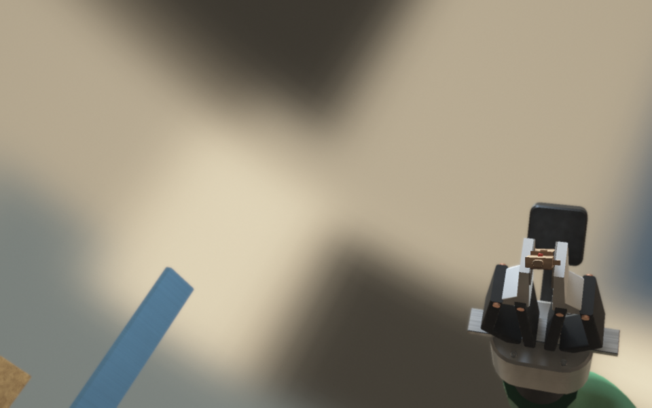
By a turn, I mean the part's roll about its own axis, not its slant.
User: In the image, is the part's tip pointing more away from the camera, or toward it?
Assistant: Toward
